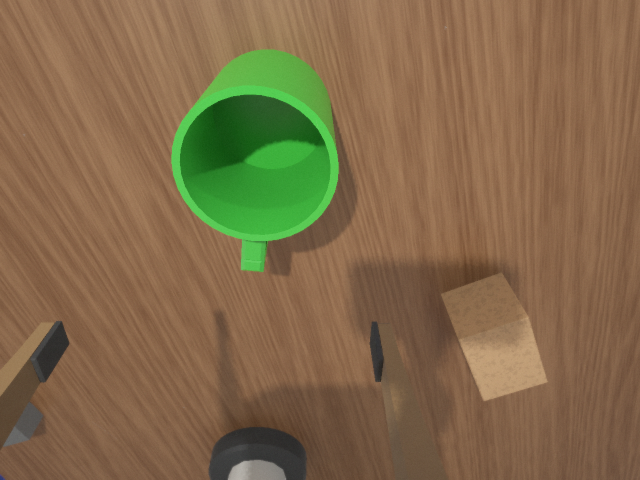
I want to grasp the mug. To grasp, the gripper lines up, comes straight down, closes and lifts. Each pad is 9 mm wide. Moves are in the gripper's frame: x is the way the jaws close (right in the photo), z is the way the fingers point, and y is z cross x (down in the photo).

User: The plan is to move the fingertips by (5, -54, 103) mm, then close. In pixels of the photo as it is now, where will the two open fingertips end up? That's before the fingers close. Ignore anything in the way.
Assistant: (151, 77) and (366, 80)

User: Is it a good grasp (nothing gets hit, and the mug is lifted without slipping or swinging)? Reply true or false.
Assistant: false

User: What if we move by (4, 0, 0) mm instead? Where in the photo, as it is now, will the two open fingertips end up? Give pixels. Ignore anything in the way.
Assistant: (78, 331) and (381, 332)

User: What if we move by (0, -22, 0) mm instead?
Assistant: (45, 273) and (376, 274)

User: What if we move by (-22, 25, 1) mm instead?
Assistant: (22, 385) and (301, 384)
